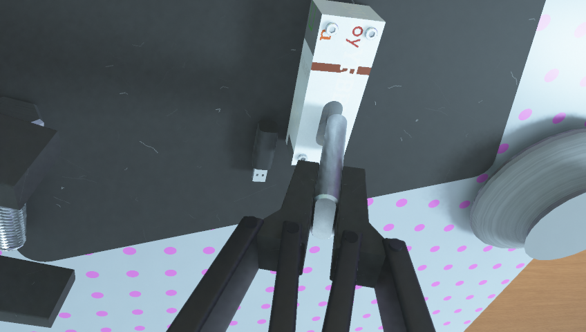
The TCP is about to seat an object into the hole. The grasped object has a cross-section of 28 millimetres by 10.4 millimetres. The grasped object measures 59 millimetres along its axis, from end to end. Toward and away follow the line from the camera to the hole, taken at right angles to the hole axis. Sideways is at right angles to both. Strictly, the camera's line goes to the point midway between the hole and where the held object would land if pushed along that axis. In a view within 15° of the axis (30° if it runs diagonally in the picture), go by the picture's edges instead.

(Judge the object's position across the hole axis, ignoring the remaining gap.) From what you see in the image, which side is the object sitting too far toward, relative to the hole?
The right
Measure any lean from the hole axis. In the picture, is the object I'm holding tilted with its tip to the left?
No
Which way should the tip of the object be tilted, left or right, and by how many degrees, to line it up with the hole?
Left, 17 degrees
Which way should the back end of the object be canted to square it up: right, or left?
It should be canted right.
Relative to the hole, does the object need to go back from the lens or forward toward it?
Forward toward the lens, 5 mm.
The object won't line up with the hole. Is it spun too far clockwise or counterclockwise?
It's spun 7° too far counterclockwise.
